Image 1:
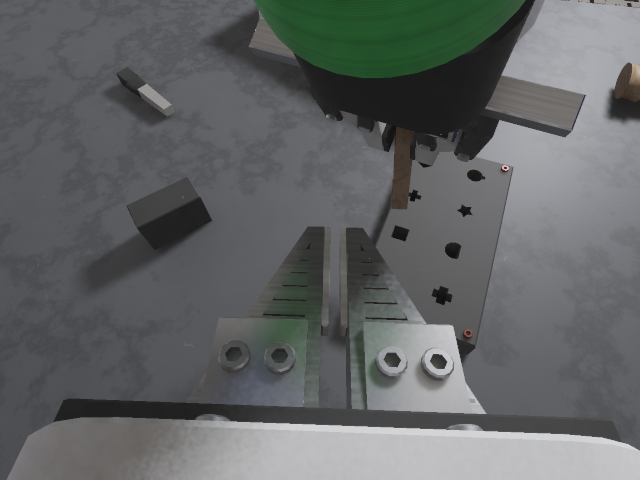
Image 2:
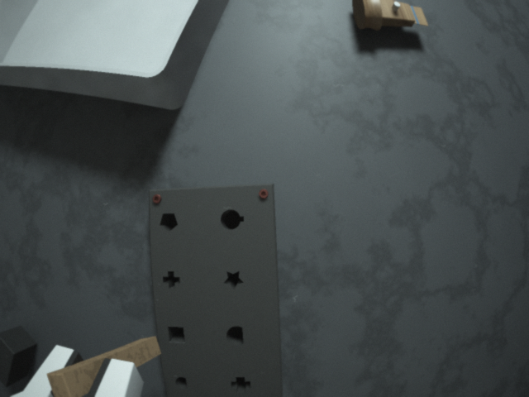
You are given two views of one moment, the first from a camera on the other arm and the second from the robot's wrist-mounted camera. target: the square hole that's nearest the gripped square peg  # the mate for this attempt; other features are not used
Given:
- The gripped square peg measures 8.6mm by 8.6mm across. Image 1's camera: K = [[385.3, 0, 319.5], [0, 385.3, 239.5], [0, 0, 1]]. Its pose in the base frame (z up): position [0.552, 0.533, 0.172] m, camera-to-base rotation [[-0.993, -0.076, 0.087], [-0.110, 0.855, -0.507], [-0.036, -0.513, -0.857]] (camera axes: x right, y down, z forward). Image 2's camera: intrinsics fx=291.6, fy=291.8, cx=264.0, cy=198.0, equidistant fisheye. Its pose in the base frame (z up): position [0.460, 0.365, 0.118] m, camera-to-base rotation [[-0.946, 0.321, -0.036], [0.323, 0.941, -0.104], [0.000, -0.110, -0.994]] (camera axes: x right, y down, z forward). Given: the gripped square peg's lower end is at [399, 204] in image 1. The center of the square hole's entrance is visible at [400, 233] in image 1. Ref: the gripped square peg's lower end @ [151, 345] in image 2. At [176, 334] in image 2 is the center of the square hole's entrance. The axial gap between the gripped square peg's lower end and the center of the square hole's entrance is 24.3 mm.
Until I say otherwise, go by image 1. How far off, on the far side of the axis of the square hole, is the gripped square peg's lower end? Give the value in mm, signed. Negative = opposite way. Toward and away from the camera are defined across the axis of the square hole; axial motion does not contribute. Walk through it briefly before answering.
Image 1: leading end at [399, 204], square hole at [400, 233]
Image 2: leading end at [151, 345], square hole at [176, 334]
Let g be the gap along the axis, d the offset away from image 1's camera, and s the offset to the right in image 1
s ≈ -4.6 mm
In image 1 it looks 15.6 mm out along the axis: 0.55 g + 0.84 d + 0.01 s = 15.6
In image 2 it looks 12.2 mm out along the axis: 0.45 g - 0.61 d - 0.65 s = 12.2
Solving: g = 24.2 mm, d = 2.8 mm
Answer: 2.8
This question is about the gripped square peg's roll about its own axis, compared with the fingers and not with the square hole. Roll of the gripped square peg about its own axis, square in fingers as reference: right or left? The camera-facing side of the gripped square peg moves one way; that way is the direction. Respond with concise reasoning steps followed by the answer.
Across its leading end, its midline runs from [392, 204] to [406, 204]
Square in the fingers, that would run from [392, 202] to [405, 206]
So it's rolled about 18° right
Answer: right
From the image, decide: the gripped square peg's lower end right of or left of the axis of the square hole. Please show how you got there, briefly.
Leading end at [399, 204], square hole at [400, 233]
Gap along the axis ≈ 24.3 mm
Pushed straight in, it lands at [393, 227]
Its miss has a component of 7.7 px left
Scale that way ≈ 1.65 px/mm
Offset = 7.7 / 1.65 = 4.7 mm
Answer: left
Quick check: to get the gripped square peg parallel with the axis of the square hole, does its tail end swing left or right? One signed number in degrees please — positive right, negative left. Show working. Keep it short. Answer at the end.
Leading end at [399, 204]
30 mm back along its center line: [402, 162]
If it were straight, that would be at [407, 168]
The difference has a component of 6.5 px left
At about 2.02 px/mm, that's 6.5 / 2.02 = 3.2 mm
Its tail end leans asin(3.2 / 30) = 6° that way, so its leading end points right
Answer: 6
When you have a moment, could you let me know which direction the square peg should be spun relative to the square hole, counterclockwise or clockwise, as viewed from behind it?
Clockwise
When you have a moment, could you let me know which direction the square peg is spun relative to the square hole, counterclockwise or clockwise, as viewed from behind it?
Counterclockwise
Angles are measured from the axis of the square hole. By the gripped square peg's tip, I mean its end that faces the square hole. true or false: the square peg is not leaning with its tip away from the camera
true
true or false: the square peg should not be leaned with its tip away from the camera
false
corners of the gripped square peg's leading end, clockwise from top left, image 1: [392, 199], [406, 199], [406, 209], [392, 209]
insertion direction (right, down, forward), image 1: [0.04, 0.51, 0.86]
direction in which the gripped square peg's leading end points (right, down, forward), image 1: [0.10, 0.64, 0.76]
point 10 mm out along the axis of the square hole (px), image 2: [170, 341]
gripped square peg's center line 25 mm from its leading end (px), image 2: [122, 359]
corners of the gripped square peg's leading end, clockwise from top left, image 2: [142, 339], [155, 337], [160, 352], [147, 354]
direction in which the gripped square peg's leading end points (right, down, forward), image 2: [0.12, 0.22, 0.97]
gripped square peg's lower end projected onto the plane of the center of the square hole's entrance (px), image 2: [167, 330]
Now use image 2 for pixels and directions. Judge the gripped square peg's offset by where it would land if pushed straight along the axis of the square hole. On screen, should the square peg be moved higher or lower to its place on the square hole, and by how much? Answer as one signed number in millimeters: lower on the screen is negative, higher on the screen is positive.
-2.3 mm
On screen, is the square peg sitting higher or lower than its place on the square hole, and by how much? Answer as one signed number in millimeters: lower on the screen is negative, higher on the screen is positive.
+2.3 mm
